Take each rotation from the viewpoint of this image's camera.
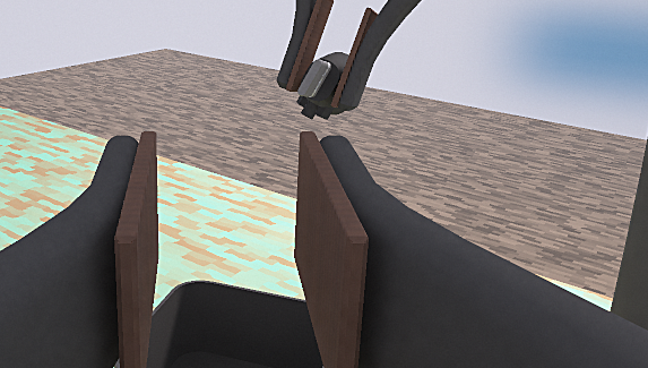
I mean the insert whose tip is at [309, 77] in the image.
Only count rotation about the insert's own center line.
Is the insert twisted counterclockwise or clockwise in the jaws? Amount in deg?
Clockwise, 11°

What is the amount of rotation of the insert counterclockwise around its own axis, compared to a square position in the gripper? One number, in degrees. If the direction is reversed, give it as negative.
-11

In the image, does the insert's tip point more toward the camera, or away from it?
Toward
